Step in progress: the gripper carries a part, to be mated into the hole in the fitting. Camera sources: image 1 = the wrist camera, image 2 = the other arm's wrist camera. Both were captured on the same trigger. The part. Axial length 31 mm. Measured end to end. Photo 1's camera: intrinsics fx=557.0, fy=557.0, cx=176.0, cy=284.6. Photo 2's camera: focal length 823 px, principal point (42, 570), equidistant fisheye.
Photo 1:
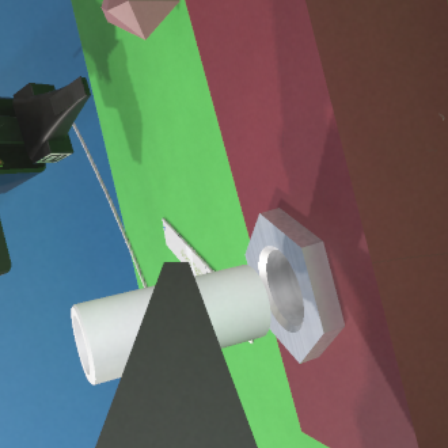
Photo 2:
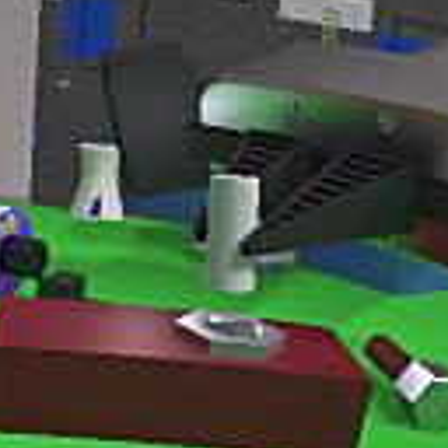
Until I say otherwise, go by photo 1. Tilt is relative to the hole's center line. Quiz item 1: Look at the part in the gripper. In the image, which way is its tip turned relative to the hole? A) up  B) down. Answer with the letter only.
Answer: B
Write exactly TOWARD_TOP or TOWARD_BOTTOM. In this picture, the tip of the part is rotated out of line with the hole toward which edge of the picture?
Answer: TOWARD_BOTTOM
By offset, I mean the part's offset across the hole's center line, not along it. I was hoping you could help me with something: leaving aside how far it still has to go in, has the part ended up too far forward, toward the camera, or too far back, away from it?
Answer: forward
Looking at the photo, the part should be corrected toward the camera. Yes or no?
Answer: No
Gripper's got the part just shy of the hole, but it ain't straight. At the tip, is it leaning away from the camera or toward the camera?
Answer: Away
